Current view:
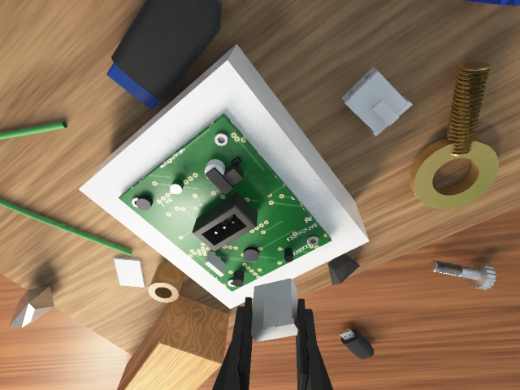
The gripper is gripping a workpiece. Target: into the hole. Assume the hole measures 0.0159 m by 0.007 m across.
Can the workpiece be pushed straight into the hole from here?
Not yet. Swing the workpiece's rear end 4 deg closer to the camera, pivoting on its leading end. Turn it 15 deg counterclockwise, as seen from its rear end. Shift the workpiece 21.2 mm left and 24.9 mm closer to the camera. Then push it straight in.
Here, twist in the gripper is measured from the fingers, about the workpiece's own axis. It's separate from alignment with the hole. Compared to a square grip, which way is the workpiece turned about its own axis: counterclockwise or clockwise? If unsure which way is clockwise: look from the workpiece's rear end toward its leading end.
counterclockwise
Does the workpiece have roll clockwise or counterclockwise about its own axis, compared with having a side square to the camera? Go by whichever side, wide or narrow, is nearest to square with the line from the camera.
counterclockwise
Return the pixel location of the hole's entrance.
[223, 230]
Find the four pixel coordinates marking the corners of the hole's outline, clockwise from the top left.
[201, 234], [234, 213], [247, 226], [214, 245]
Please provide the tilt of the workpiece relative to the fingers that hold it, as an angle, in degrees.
0 deg
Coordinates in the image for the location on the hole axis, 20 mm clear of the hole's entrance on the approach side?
[215, 272]
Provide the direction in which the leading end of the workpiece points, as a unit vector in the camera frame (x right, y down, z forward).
[0.05, -0.62, 0.79]
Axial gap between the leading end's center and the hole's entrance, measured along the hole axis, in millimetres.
2.6 mm
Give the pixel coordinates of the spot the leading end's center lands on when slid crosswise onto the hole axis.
[222, 235]
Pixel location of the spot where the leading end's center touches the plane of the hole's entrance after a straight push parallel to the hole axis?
[275, 281]
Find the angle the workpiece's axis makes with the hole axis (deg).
4 deg
